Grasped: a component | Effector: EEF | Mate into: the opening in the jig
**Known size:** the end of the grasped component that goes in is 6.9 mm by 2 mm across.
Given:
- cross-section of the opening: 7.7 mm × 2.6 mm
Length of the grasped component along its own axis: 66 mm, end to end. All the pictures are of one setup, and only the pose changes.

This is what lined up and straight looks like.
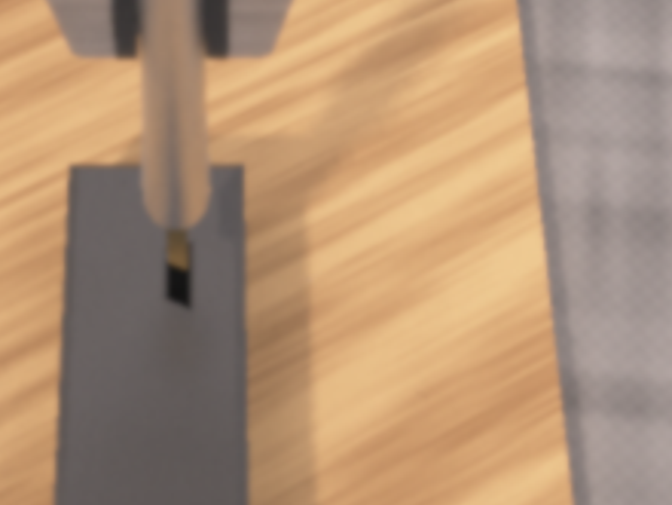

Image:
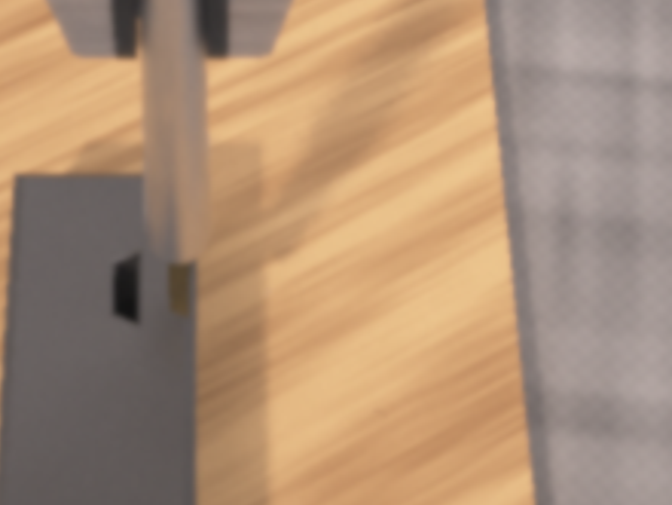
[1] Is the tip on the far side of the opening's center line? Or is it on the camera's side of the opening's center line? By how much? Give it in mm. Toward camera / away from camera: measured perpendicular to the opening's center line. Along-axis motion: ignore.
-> Camera's side, 1.8 mm

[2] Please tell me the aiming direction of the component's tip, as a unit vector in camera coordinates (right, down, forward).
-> [0.00, 0.64, 0.76]

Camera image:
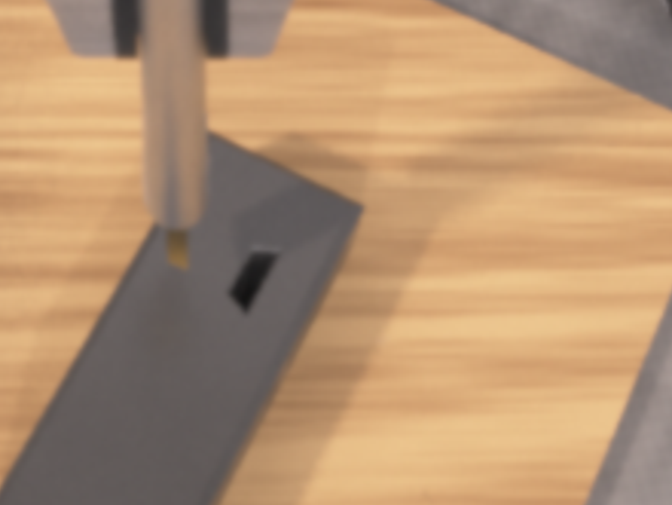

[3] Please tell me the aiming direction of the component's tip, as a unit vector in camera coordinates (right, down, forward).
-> [0.00, 0.52, 0.85]

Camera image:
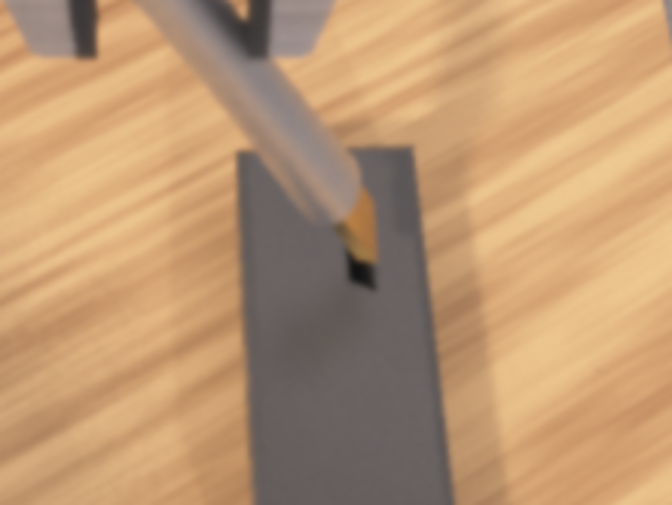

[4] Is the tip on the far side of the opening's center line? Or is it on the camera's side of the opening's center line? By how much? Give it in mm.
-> Camera's side, 1.7 mm

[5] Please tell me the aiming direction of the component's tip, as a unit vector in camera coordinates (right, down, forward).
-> [0.40, 0.50, 0.77]

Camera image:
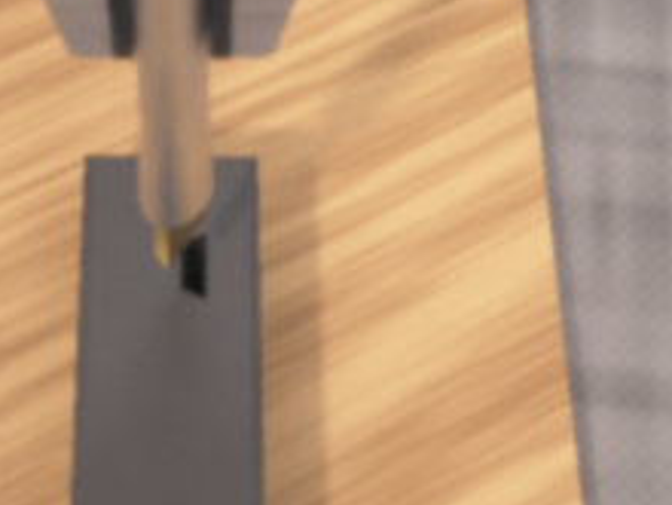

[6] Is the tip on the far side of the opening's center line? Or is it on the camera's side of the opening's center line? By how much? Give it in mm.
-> Camera's side, 1.5 mm

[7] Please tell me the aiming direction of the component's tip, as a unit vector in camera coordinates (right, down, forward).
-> [0.00, 0.52, 0.85]

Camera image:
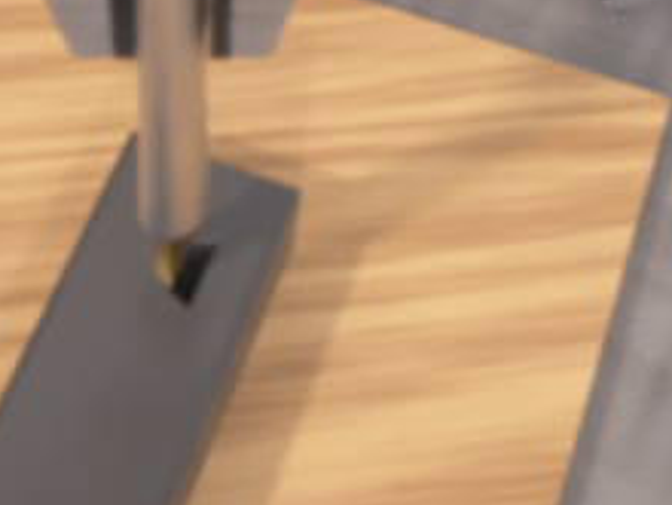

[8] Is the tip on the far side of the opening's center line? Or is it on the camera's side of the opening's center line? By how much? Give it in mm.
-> Far side, 1.3 mm

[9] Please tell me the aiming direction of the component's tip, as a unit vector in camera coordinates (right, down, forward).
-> [-0.01, 0.56, 0.83]
